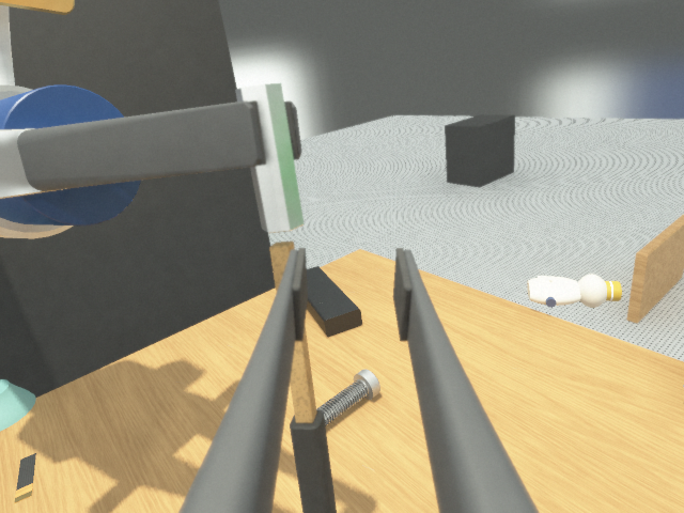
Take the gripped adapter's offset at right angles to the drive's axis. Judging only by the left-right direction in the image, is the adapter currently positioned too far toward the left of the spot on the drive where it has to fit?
No

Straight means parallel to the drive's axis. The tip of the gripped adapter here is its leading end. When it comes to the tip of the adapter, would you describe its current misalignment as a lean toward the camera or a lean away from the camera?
Away

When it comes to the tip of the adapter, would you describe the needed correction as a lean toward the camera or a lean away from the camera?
Toward

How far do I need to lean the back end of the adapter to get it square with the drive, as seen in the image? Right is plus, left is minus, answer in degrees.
2°
